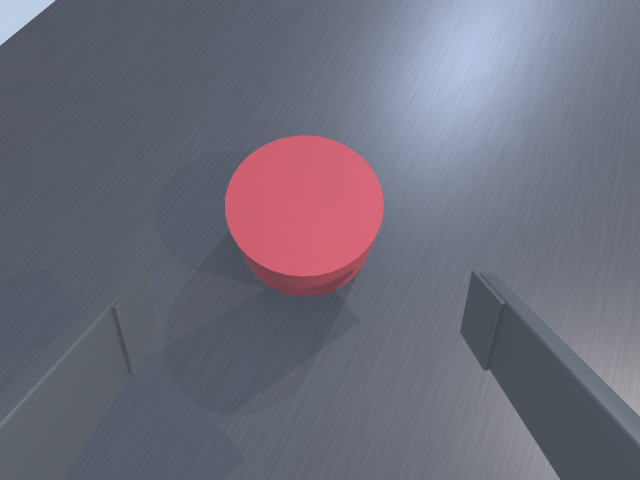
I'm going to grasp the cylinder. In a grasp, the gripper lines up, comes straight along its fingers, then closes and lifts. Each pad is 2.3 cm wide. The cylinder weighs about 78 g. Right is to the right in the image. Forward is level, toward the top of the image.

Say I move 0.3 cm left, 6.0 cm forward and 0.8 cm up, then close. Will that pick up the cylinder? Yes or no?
No

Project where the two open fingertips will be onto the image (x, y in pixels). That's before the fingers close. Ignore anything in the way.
(164, 130) and (439, 131)

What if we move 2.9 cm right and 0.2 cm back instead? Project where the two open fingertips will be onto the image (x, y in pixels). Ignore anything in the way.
(247, 312) and (556, 309)

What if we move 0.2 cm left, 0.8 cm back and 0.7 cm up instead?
(130, 330) and (472, 326)

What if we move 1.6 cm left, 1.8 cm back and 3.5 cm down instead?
(142, 370) and (395, 367)
